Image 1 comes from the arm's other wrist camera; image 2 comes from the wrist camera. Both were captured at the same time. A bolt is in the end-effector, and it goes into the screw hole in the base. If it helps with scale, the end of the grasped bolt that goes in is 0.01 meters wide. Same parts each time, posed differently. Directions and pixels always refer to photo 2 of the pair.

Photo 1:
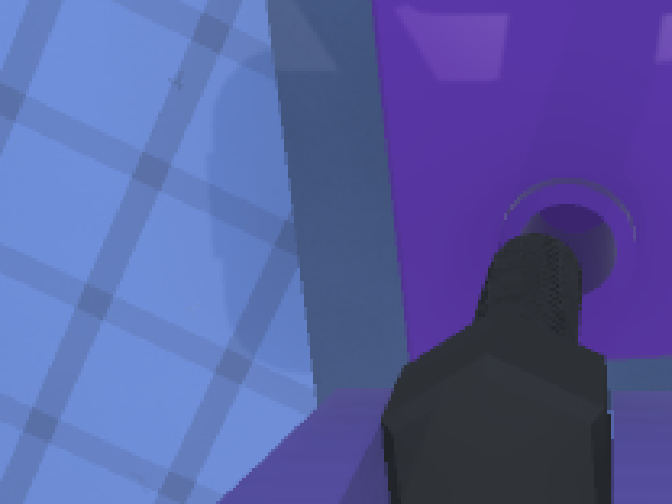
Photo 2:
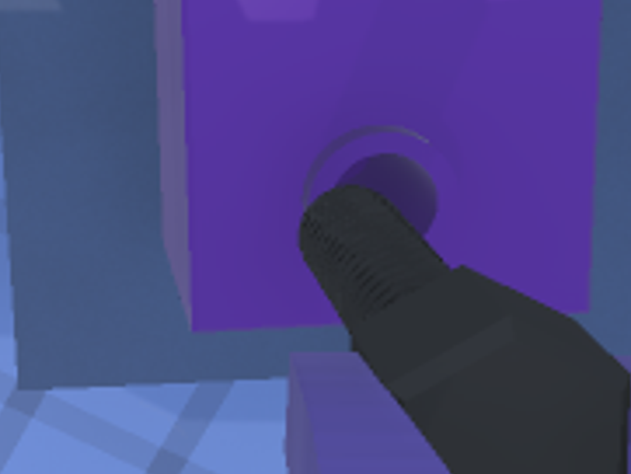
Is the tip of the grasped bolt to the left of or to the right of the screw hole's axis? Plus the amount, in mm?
left, 3.3 mm
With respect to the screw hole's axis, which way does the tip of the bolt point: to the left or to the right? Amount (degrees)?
0 deg
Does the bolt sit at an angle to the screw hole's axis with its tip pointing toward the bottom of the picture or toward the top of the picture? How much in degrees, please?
0 deg
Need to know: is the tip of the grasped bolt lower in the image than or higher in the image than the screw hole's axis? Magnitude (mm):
lower, 2.7 mm
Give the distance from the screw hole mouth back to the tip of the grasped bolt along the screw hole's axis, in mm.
0.1 mm

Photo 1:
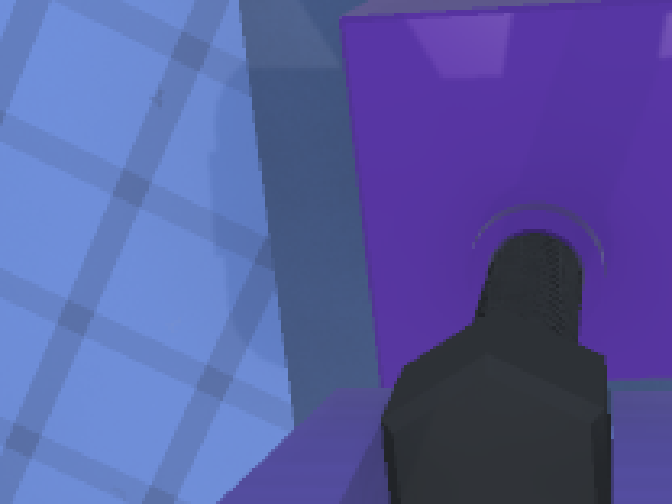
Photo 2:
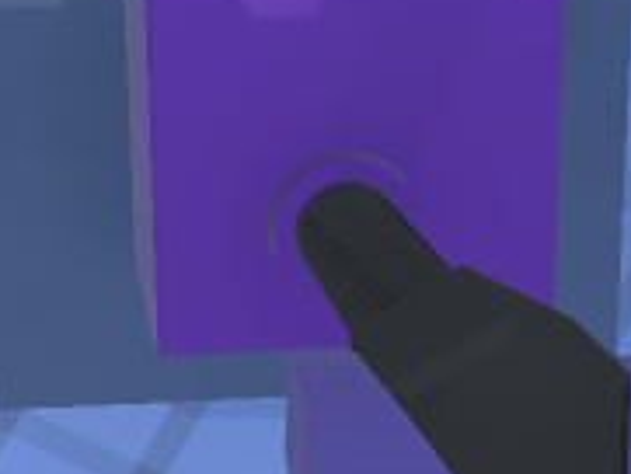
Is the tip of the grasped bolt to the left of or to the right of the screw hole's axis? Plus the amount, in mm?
0.0 mm
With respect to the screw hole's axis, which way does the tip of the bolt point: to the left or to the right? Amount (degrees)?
0 deg
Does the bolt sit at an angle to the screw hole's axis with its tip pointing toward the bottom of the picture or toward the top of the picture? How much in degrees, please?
0 deg
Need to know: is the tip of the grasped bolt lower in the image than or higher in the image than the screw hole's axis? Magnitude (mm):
0.0 mm
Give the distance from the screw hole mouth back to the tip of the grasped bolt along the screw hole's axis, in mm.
0.2 mm

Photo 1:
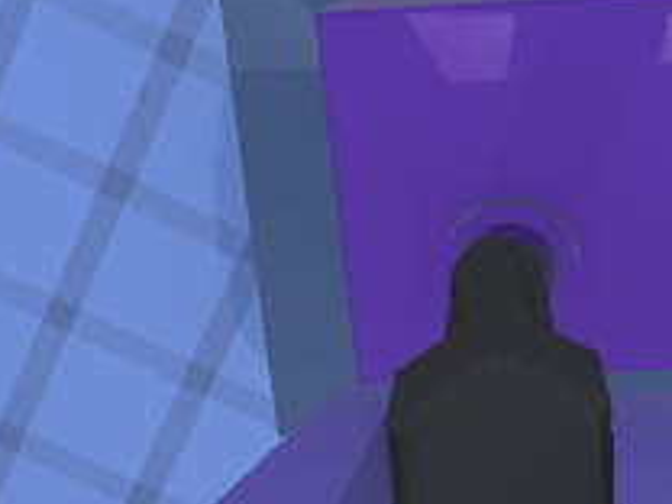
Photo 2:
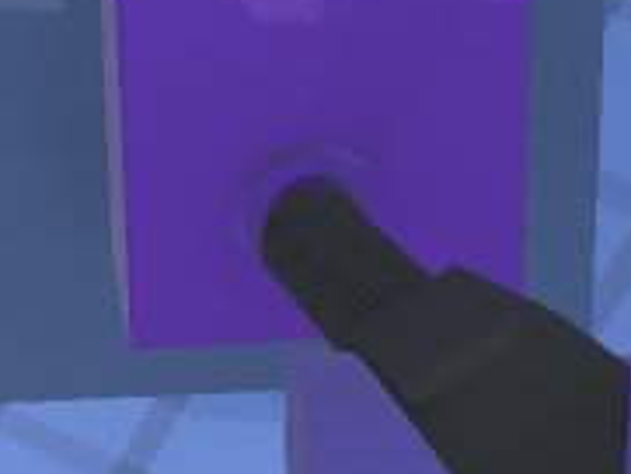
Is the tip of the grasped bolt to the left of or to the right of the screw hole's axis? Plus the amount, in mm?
left, 1.2 mm
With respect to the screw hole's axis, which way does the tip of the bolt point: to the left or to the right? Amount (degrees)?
left, 6 deg
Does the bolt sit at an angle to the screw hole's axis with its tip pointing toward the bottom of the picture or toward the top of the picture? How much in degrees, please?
down, 1 deg
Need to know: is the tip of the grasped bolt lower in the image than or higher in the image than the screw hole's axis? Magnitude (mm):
lower, 0.8 mm
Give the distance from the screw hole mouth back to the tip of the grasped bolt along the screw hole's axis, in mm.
1.3 mm

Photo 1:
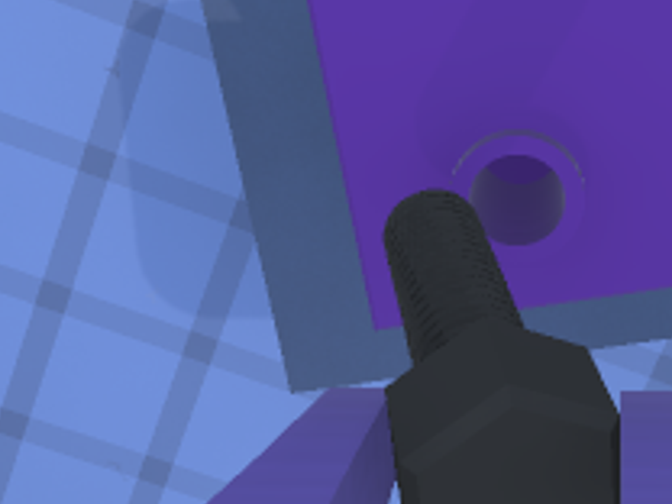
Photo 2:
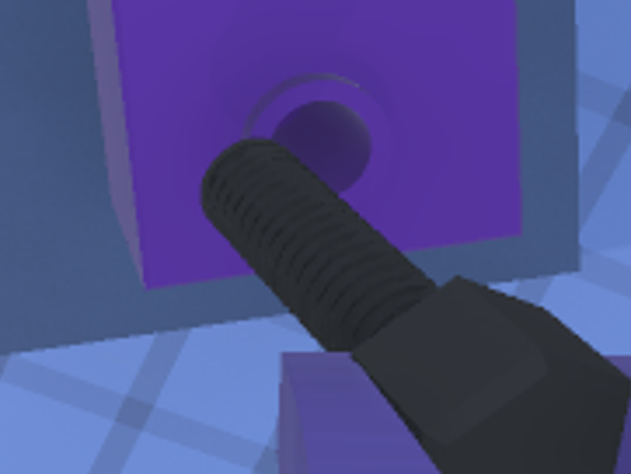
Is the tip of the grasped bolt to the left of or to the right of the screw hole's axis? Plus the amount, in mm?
left, 8.6 mm
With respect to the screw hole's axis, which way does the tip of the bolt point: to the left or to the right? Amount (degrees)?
left, 14 deg
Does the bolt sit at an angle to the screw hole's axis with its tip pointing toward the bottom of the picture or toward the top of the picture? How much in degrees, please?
up, 8 deg
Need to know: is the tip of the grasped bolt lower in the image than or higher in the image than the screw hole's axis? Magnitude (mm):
lower, 1.2 mm
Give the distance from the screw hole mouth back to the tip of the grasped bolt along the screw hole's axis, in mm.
5.5 mm
